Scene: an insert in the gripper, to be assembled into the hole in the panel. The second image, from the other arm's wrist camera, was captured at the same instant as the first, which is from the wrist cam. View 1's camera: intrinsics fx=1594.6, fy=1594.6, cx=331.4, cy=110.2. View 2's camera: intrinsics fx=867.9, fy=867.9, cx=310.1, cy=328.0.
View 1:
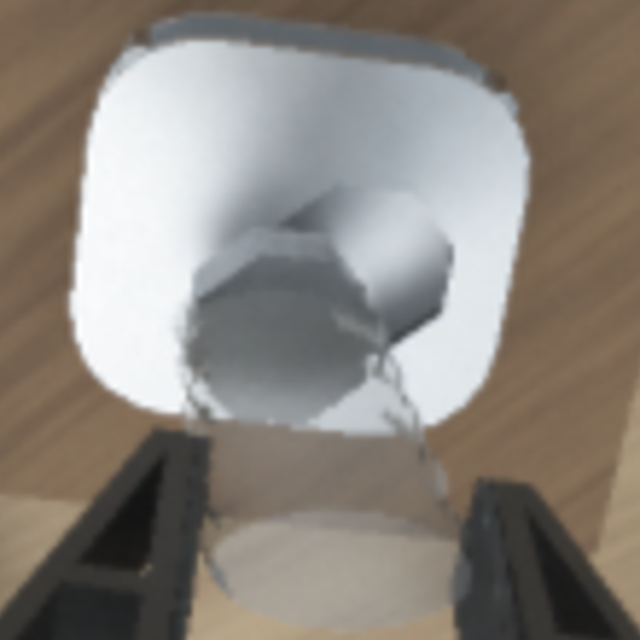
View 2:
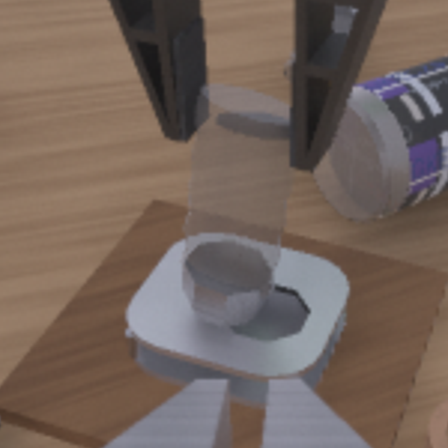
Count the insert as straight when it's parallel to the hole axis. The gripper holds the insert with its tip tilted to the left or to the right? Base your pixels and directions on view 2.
The tip is tilted to the left.
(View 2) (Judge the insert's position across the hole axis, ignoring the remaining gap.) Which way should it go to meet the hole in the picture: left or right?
Right
